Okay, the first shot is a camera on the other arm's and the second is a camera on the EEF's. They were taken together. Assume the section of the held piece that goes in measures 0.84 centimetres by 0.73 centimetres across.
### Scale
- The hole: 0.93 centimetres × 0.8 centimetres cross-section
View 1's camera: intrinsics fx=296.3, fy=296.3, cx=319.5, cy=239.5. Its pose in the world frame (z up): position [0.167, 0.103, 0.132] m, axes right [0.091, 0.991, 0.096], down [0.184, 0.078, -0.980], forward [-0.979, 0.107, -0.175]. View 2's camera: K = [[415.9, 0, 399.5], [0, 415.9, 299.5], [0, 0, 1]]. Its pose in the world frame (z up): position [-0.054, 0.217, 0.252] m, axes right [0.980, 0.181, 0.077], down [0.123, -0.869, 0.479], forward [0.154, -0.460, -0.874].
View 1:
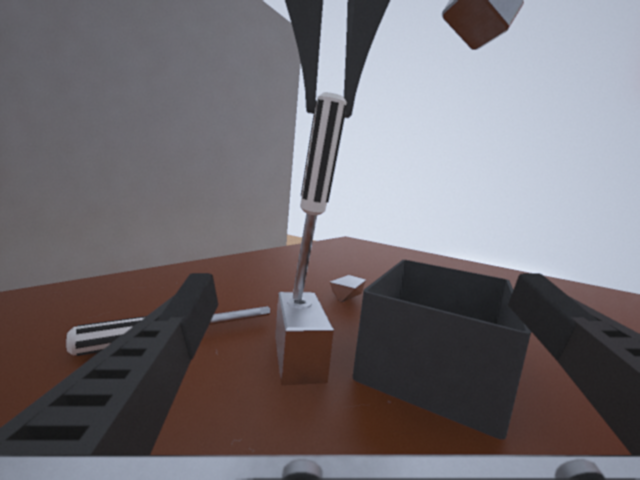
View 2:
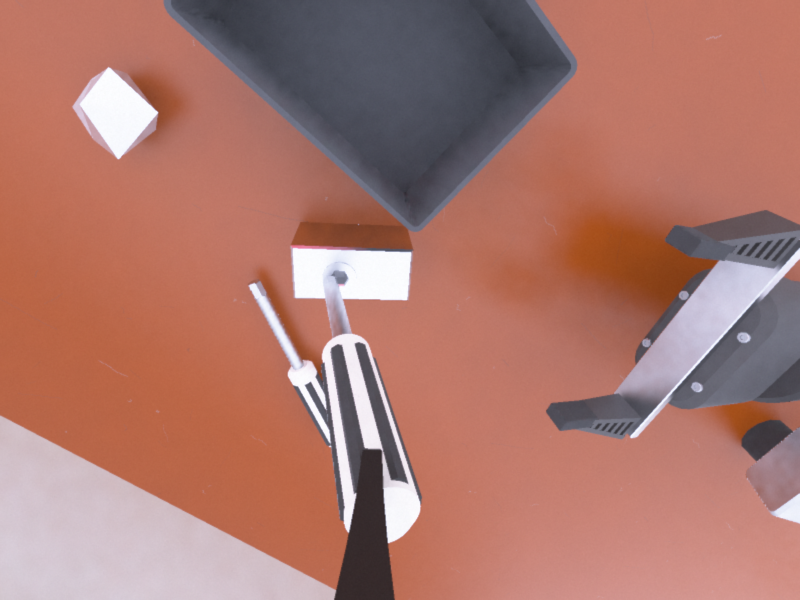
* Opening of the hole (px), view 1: (299, 301)
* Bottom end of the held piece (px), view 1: (297, 298)
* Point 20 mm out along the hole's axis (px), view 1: (302, 277)
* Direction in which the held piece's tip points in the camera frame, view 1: [-0.18, 0.93, 0.31]
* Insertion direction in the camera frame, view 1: [-0.10, 0.98, 0.17]
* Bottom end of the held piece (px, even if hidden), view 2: (330, 281)
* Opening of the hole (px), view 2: (339, 278)
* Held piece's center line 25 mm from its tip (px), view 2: (334, 301)
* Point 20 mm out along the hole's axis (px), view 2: (337, 295)
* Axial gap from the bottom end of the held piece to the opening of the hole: 1.1 mm
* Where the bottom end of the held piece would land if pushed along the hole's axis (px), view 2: (330, 281)
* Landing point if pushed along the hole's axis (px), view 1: (297, 299)

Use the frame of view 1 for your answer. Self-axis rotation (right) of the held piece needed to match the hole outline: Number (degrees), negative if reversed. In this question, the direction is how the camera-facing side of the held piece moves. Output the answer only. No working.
+6

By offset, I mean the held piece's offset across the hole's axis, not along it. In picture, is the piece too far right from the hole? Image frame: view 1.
No

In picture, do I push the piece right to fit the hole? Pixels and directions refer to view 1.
Yes

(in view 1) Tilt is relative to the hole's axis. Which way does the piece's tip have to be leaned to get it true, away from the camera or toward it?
Toward

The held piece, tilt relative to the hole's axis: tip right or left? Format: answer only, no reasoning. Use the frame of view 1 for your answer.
Left

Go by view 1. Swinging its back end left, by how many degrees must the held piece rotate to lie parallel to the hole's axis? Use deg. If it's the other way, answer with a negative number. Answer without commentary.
+4

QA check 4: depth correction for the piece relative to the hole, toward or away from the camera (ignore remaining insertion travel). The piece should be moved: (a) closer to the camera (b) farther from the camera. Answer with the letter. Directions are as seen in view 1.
a
